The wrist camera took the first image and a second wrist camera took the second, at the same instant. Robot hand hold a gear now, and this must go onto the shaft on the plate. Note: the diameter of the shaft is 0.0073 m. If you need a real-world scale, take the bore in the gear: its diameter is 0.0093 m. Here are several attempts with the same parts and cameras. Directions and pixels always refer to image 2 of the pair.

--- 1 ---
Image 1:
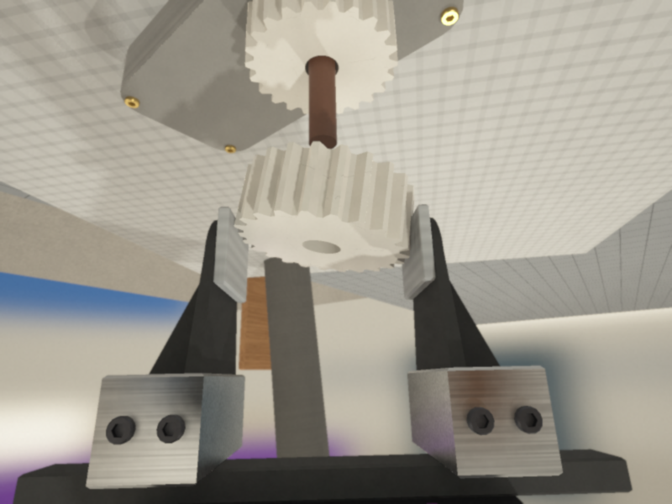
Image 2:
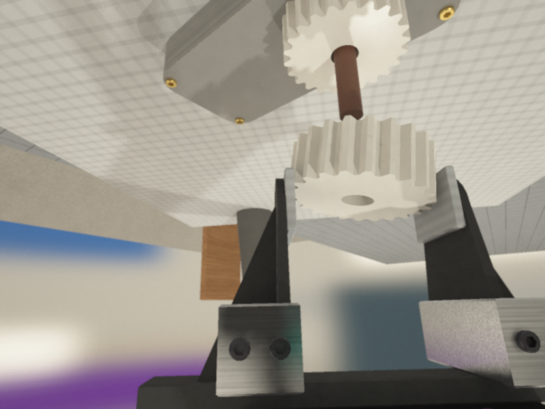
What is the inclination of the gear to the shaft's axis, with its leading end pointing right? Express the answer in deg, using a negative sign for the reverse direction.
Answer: 8.6
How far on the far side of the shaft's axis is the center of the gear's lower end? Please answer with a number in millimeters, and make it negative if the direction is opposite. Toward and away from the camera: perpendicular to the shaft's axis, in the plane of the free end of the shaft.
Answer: 1
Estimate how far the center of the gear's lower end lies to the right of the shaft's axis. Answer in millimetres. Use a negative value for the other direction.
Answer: 1
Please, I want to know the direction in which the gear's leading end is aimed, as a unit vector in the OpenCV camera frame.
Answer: [0.14, -0.94, 0.31]

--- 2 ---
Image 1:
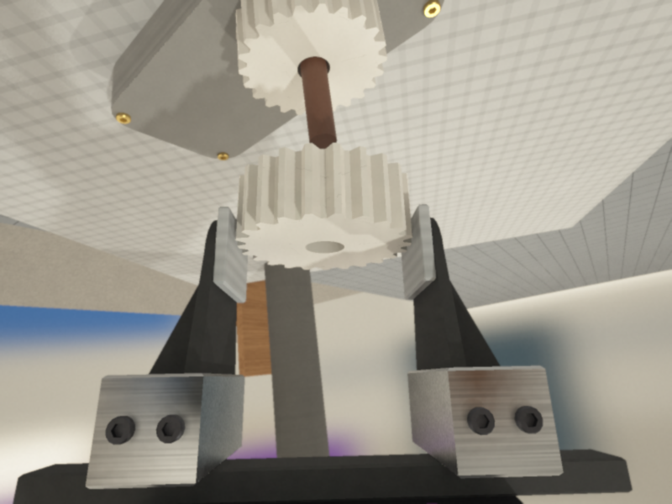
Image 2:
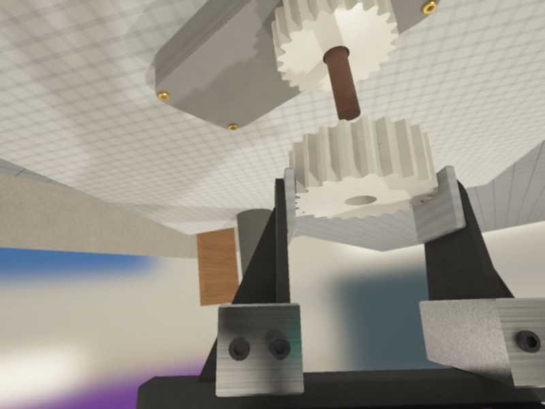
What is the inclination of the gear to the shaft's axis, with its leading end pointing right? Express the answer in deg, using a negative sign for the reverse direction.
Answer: 5.4
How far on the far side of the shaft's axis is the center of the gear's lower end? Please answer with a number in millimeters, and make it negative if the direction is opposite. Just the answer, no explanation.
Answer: -2
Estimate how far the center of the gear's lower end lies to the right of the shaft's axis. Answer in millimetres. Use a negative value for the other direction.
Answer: -1
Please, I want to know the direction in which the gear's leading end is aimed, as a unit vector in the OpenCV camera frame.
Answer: [-0.02, -0.95, 0.31]

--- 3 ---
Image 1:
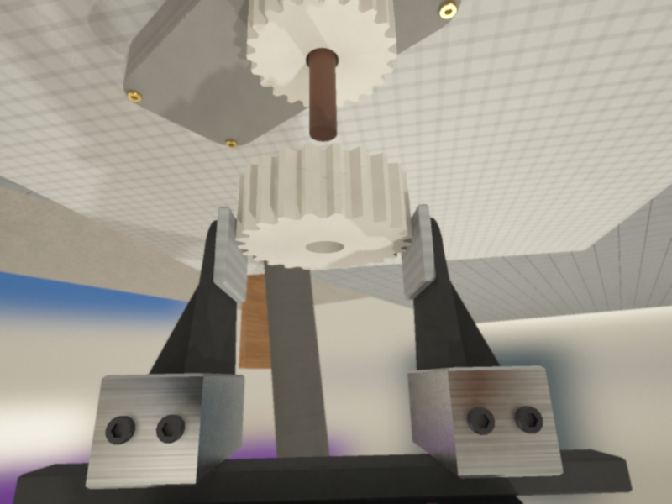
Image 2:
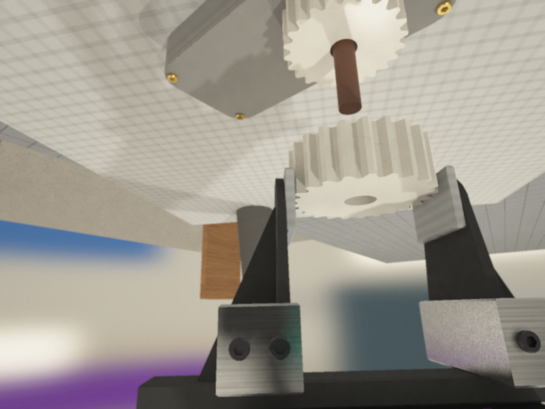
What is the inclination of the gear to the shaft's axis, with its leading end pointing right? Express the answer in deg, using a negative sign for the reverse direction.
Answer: 0.0
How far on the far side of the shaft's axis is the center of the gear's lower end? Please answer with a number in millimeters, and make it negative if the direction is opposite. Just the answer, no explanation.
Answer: 0
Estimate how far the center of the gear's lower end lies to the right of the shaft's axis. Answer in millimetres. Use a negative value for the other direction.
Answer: 0
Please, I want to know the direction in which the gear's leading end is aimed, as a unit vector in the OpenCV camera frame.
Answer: [-0.02, -0.95, 0.31]

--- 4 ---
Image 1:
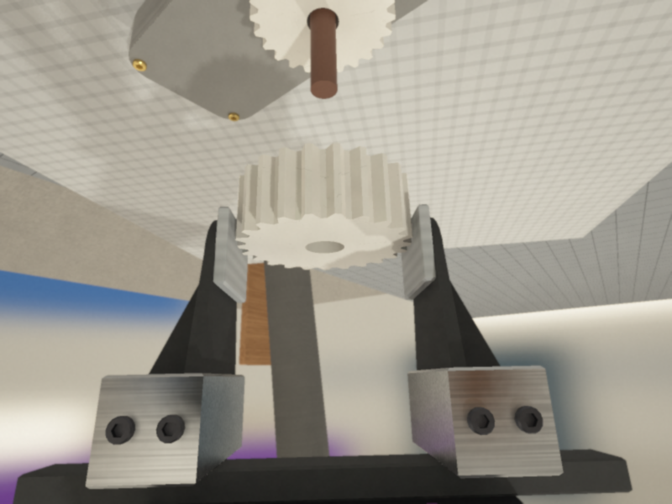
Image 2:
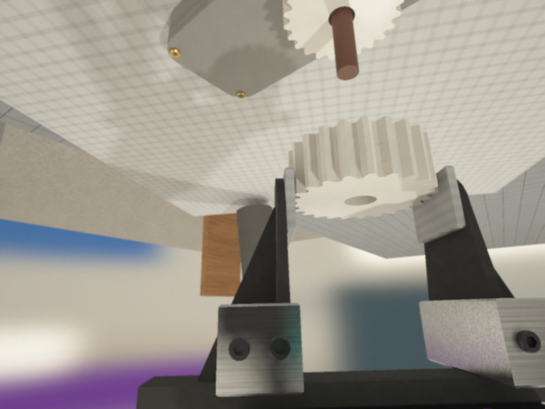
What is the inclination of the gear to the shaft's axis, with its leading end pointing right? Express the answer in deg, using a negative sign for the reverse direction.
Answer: 0.0
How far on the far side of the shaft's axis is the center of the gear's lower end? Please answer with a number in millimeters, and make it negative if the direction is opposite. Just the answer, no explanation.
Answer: 0
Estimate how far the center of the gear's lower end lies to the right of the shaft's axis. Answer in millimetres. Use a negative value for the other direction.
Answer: -1
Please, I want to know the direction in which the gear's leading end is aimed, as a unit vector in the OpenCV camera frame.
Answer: [-0.02, -0.95, 0.31]

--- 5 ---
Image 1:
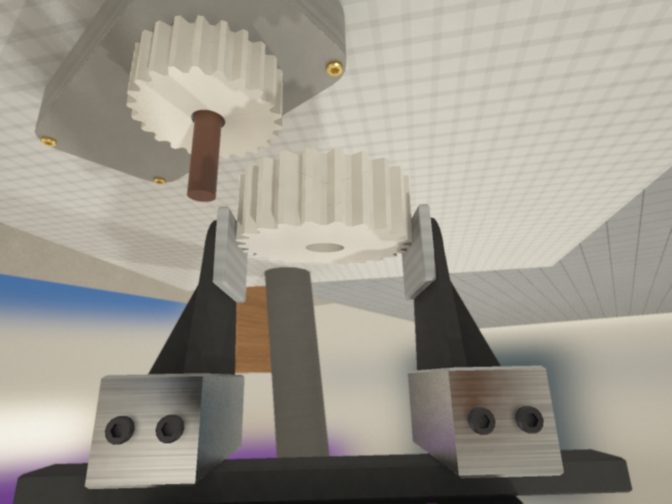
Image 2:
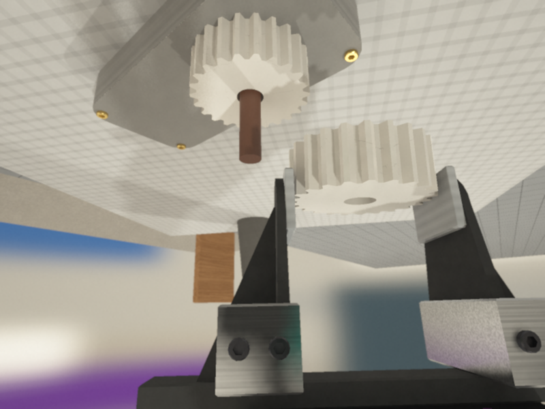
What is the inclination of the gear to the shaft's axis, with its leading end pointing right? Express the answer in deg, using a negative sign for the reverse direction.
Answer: 1.6
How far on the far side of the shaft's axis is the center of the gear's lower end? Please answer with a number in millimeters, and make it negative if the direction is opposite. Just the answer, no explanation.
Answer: -3
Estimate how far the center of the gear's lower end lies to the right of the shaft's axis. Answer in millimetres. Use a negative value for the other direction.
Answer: 33
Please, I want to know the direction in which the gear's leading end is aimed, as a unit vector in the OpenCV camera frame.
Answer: [0.00, -0.97, 0.24]

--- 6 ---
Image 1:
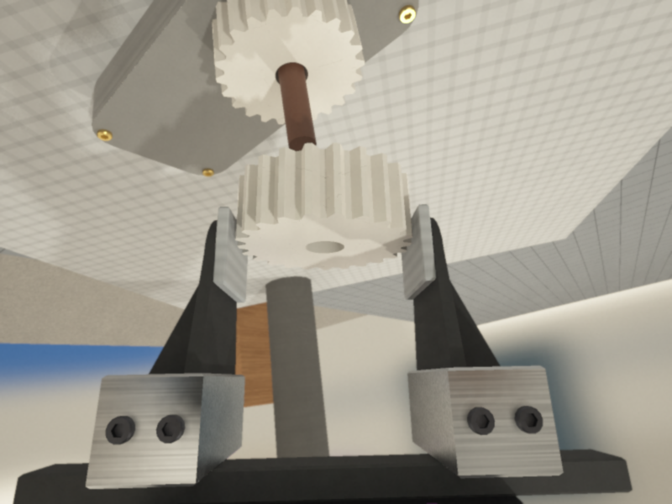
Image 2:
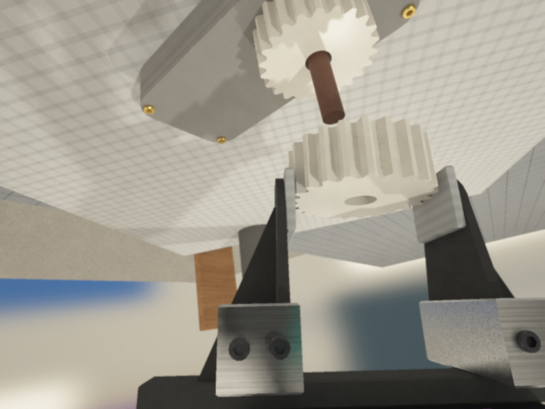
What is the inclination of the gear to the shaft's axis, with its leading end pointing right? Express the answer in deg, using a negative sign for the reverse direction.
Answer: 8.5
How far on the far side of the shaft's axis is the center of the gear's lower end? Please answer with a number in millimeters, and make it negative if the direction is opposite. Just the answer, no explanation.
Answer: 1
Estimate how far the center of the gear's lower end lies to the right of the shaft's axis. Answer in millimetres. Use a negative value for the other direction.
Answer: 3
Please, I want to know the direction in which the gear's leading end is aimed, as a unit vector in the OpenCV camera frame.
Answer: [-0.02, -0.95, 0.31]
